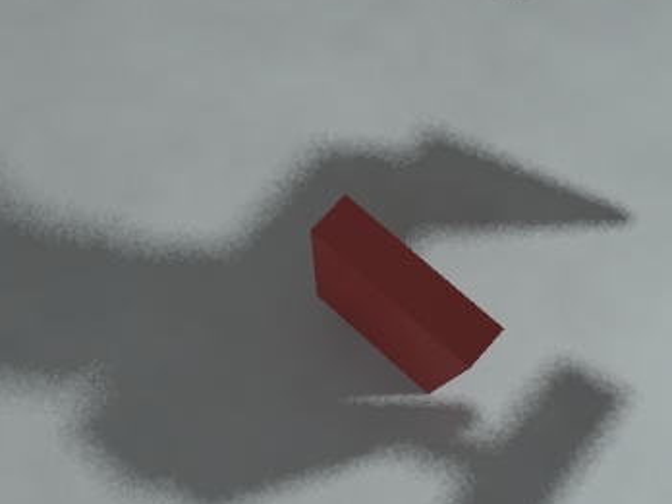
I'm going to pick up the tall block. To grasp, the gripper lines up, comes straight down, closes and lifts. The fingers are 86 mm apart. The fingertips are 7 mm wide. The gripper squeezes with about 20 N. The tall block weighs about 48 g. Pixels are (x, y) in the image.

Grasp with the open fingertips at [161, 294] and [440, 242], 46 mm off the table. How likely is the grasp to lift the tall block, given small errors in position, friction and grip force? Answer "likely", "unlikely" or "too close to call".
unlikely
